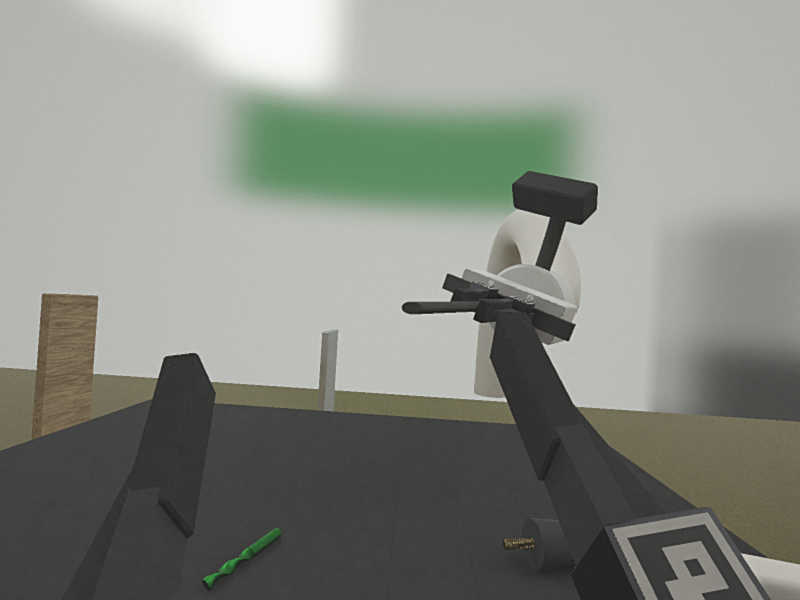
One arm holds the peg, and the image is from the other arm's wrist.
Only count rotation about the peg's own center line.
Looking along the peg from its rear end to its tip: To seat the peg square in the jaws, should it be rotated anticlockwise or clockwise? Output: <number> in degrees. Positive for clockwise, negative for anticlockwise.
-19

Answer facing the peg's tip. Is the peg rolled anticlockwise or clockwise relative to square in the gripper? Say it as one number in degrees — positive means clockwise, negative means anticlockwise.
-19

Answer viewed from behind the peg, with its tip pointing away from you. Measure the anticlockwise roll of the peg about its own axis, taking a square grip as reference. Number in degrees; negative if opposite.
-19
